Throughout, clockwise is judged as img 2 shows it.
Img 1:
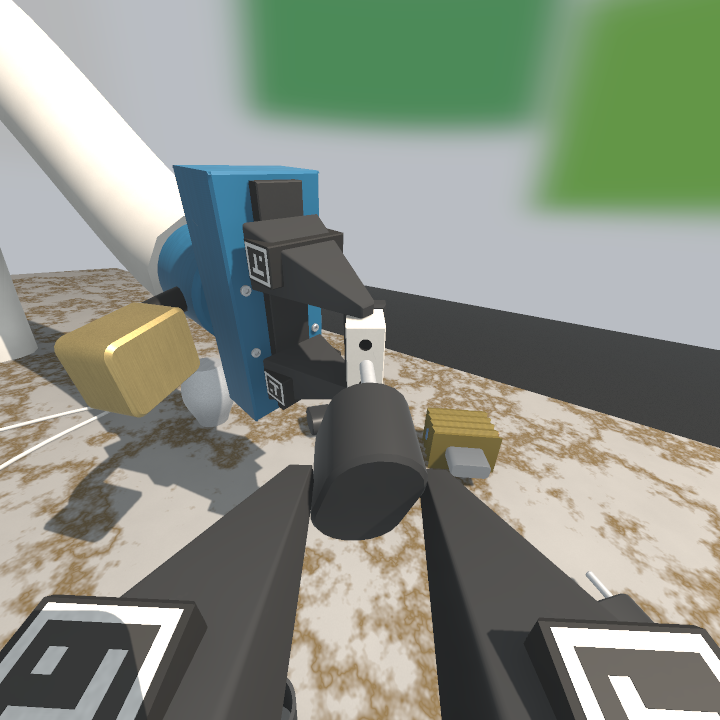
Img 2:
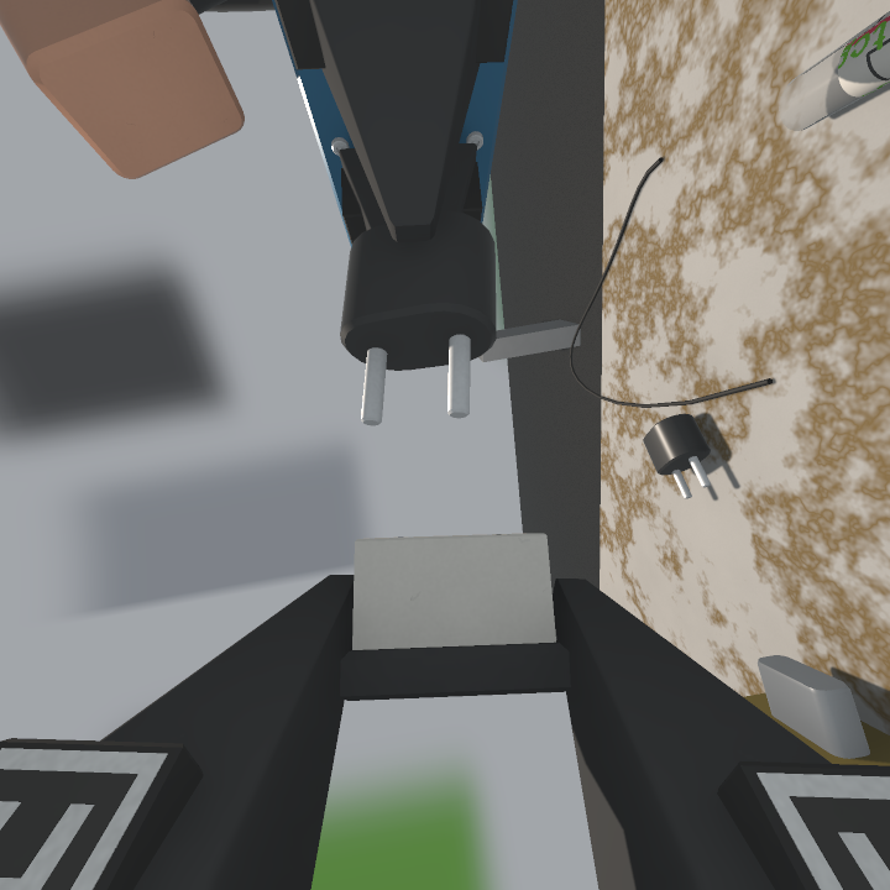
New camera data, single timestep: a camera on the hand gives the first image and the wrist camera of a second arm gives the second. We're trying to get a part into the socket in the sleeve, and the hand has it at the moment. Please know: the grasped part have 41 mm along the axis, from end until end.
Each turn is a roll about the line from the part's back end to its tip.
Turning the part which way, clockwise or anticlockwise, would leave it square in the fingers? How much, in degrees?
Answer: clockwise, 19 deg
